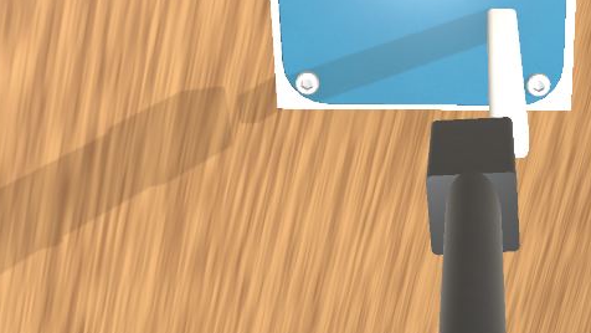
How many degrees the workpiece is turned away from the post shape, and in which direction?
4° counterclockwise
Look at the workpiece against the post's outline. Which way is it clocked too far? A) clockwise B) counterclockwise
B
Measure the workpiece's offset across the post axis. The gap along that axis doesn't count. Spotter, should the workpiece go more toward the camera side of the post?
No
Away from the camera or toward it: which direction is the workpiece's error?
Toward the camera.
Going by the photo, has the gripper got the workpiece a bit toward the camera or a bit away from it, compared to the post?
A bit toward the camera, 1 mm.
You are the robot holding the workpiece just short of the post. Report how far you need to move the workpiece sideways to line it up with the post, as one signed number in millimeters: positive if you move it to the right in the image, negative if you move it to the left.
+6 mm
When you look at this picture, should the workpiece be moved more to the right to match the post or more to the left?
right
